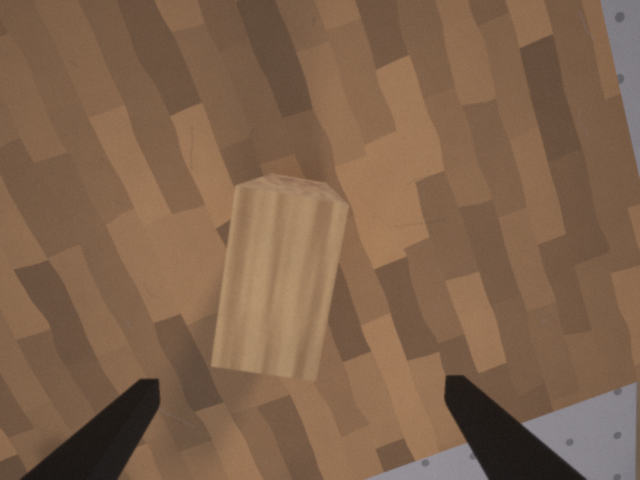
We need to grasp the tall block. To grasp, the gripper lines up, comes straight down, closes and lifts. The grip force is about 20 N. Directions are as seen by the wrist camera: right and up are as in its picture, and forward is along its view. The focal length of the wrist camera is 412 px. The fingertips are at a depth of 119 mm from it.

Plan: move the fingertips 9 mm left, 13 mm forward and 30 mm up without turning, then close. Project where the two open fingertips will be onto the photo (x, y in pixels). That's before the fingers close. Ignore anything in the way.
(148, 280) and (405, 280)

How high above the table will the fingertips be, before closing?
71 mm

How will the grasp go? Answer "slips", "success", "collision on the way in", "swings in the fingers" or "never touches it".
success

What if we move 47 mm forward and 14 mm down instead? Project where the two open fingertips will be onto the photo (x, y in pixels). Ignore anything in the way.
(205, 381) and (409, 379)

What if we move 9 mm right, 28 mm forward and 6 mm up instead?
(216, 343) and (445, 342)

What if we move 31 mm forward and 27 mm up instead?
(193, 283) and (419, 283)
